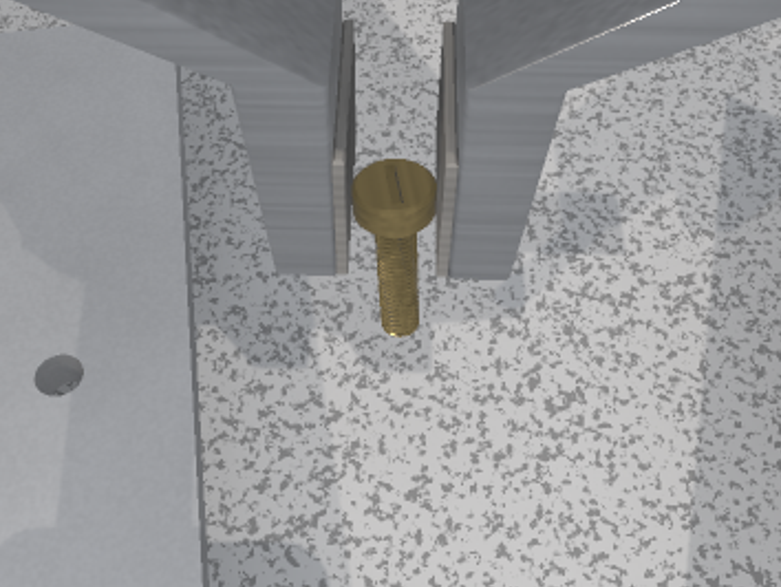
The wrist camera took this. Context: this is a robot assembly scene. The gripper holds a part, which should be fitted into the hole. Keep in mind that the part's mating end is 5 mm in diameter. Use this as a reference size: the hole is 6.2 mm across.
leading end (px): (400, 323)
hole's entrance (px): (59, 375)
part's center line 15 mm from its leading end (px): (396, 241)
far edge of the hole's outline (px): (57, 355)
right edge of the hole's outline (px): (83, 369)
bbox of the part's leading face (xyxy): [381, 309, 419, 337]
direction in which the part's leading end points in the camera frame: [0.07, 0.67, 0.74]
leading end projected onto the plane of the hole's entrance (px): (399, 329)
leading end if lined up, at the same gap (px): (56, 369)
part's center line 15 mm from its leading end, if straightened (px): (403, 251)

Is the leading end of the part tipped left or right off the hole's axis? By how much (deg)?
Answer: 1 deg right

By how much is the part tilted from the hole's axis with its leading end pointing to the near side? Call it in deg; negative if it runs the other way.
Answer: 6

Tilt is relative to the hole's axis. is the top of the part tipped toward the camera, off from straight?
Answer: no

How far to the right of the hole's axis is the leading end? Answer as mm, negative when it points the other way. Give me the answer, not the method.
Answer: 44
